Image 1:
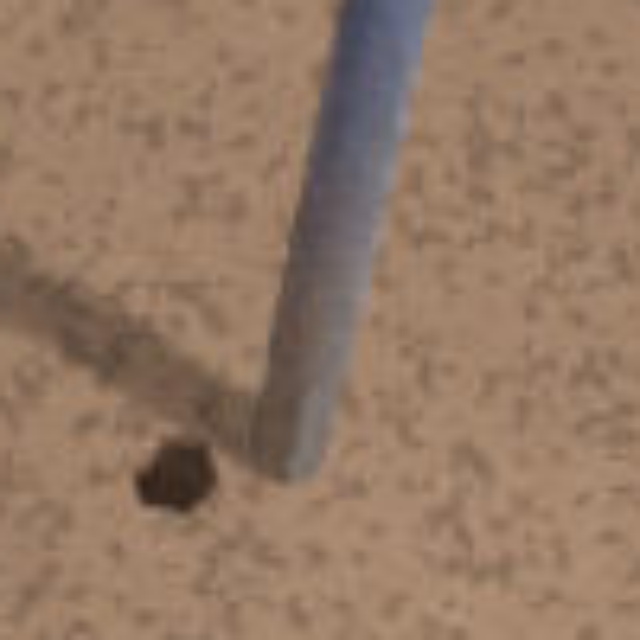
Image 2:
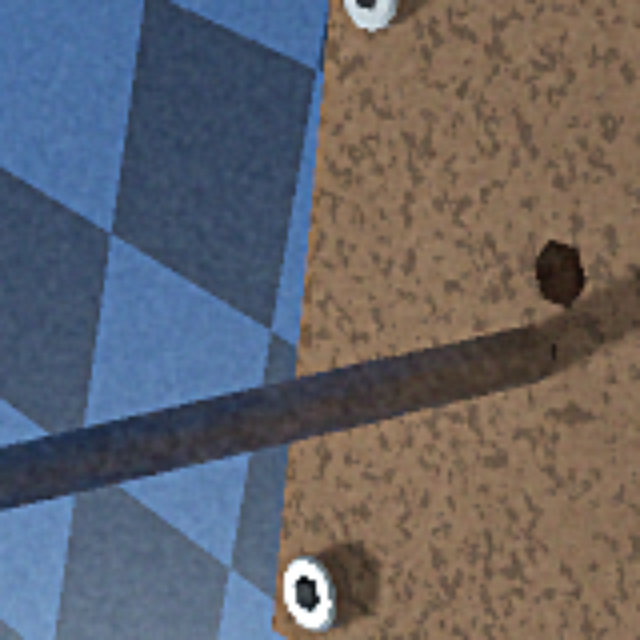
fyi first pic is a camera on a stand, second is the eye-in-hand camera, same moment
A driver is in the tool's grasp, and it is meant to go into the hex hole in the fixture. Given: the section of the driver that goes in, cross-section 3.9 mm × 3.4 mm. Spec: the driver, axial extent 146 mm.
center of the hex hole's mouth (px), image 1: (173, 473)
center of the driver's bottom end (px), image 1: (287, 452)
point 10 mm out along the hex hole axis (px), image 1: (174, 366)
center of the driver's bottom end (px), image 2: (537, 353)
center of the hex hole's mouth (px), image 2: (559, 274)
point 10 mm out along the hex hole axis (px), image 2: (418, 299)
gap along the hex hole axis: 0.3 mm
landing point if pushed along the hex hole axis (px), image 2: (541, 352)
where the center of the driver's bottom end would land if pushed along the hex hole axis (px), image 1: (286, 455)
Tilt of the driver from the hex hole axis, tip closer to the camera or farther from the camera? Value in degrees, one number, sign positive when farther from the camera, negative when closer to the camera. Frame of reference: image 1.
+1
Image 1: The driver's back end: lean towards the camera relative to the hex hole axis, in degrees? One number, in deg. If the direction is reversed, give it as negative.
+1
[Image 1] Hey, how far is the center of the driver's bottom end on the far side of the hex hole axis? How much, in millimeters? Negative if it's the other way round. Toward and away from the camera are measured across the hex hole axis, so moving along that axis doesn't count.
+1.1
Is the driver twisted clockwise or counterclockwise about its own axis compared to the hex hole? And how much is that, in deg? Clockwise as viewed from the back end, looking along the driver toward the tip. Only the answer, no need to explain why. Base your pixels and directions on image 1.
21° clockwise
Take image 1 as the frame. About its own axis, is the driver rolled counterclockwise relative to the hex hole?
no
